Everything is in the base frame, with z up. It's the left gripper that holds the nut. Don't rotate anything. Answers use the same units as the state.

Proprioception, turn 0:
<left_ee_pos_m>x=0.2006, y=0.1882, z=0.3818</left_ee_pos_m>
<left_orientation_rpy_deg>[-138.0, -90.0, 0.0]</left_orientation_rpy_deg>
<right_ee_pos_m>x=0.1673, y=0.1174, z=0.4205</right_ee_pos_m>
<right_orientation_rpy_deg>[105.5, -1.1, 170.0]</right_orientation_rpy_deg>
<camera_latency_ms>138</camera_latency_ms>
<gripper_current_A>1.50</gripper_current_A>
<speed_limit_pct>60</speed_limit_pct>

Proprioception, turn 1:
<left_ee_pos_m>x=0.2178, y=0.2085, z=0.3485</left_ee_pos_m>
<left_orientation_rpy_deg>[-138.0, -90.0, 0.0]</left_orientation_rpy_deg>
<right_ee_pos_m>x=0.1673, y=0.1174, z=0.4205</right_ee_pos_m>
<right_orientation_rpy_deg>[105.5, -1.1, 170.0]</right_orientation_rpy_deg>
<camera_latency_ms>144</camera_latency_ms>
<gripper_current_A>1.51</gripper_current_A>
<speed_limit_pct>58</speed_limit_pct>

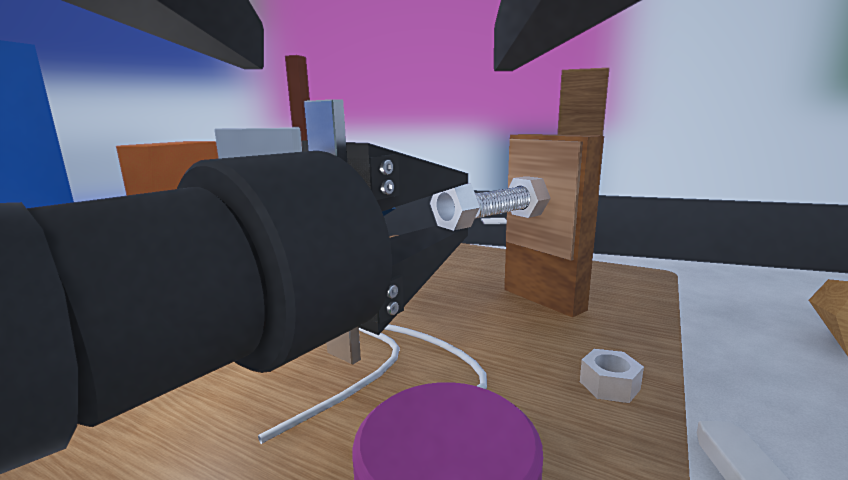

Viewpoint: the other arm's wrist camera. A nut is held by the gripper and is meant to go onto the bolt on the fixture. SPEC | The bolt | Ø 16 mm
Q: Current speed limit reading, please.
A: 58%
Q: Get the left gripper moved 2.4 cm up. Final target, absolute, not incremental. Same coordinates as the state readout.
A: x=0.2178, y=0.2085, z=0.3725
